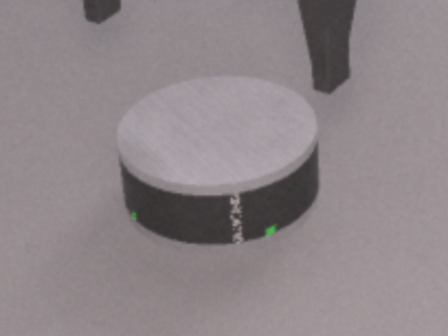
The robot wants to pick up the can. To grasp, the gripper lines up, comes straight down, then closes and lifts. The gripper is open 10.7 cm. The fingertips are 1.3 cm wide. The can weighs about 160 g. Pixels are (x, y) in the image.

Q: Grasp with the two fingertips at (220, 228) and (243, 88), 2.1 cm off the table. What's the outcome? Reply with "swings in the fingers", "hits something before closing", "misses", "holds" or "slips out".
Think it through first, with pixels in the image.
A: Way in: clear.
The fingers overlap it by 1.4 cm from their tips.
Width at the pads: 8.4 cm
Once gripped, the pads press on it head-on.
Weight: about 160 g
Center of mass: (219, 162), 0.6 cm horizontally from the middle of where it's gripped
The pads can hold that.
Answer: holds
